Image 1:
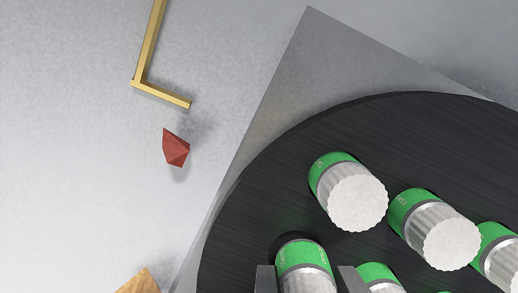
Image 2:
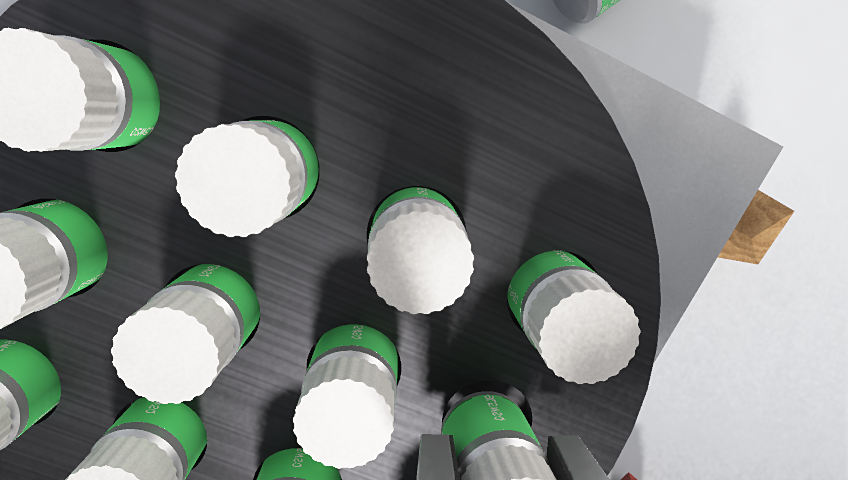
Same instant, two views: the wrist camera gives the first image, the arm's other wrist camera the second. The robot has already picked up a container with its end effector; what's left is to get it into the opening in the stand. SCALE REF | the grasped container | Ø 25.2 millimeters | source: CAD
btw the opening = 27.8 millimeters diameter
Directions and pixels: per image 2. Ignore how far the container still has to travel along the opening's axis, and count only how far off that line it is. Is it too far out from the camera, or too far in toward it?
Too far in toward the camera, 1 mm.
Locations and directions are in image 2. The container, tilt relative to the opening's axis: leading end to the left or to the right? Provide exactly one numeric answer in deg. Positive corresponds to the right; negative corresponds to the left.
-4
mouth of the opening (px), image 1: (295, 255)
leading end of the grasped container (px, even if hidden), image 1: (301, 259)
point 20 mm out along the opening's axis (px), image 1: (302, 281)
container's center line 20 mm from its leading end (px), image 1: (305, 287)
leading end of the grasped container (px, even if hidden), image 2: (481, 426)
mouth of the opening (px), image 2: (487, 421)
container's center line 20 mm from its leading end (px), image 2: (498, 470)
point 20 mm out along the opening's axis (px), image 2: (499, 464)
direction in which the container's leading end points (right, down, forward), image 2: [-0.12, -0.22, 0.97]
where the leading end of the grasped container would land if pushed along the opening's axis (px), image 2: (480, 420)
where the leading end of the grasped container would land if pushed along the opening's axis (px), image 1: (299, 256)
